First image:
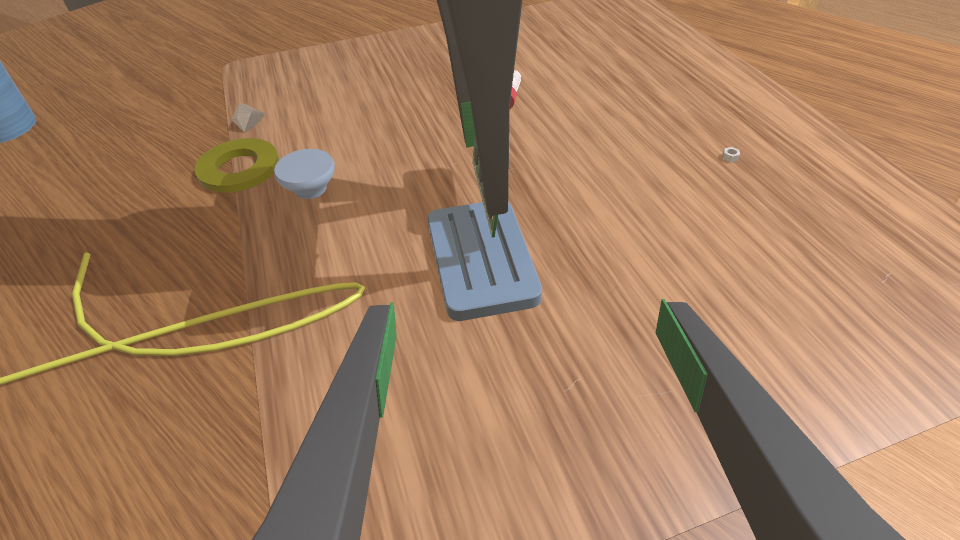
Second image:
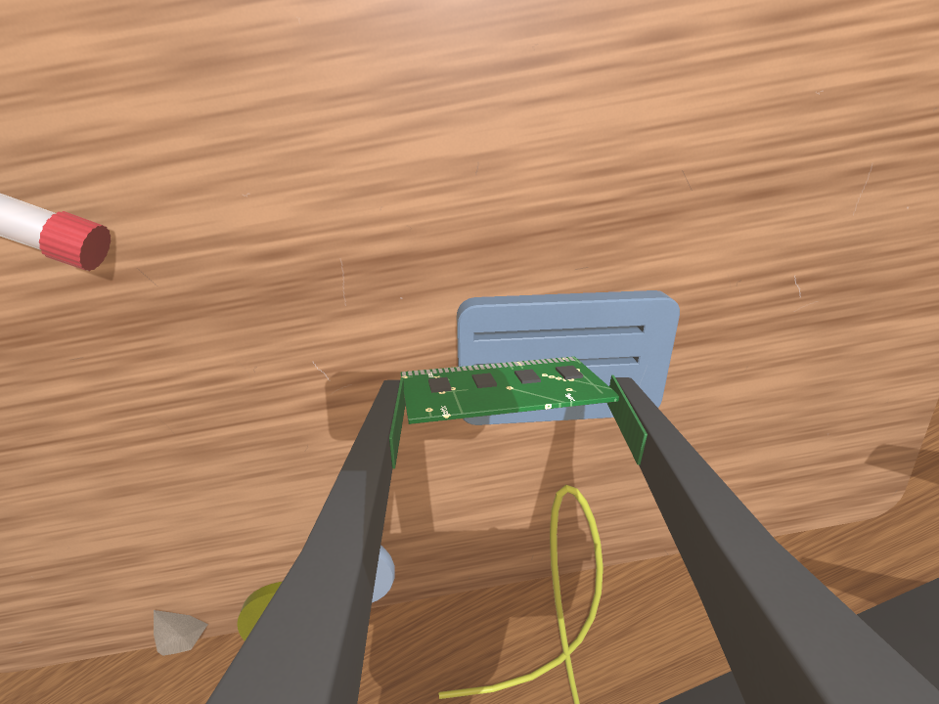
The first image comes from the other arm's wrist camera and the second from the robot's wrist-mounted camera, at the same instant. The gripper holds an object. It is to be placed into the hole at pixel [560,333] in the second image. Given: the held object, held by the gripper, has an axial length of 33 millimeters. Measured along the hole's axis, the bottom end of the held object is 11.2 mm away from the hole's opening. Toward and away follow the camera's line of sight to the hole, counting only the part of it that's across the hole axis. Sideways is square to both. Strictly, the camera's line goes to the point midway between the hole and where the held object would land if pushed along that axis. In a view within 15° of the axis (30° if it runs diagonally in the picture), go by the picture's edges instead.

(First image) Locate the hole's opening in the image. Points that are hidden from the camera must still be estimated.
(503, 241)

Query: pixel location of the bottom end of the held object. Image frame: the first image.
(482, 198)

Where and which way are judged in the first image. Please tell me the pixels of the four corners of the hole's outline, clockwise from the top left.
(489, 206), (493, 206), (519, 280), (514, 281)

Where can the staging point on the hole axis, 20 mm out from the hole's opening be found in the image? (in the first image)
(503, 214)

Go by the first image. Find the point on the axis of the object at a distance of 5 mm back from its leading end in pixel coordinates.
(483, 191)

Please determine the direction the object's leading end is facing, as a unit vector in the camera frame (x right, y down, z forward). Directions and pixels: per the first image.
[-0.09, 0.61, 0.78]

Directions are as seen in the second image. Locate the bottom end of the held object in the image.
(490, 365)

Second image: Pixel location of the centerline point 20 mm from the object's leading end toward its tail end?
(506, 390)

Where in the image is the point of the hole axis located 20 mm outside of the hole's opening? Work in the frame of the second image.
(575, 358)

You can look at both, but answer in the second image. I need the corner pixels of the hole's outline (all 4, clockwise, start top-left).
(474, 333), (644, 326), (643, 333), (474, 340)

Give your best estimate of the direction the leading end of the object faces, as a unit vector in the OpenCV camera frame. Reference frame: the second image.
[-0.20, -0.35, 0.92]

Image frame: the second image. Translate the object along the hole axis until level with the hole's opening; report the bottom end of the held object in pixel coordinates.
(486, 351)

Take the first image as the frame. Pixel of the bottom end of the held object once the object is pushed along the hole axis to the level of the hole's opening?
(483, 212)

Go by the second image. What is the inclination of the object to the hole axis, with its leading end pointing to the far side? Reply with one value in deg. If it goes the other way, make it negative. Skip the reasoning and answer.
+2.5

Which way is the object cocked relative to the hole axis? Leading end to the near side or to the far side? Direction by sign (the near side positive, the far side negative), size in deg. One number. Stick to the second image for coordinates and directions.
-2.5

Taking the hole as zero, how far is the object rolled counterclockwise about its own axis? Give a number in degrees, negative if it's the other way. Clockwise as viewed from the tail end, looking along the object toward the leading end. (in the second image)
-0.8

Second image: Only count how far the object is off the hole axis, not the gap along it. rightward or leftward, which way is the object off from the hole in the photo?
leftward
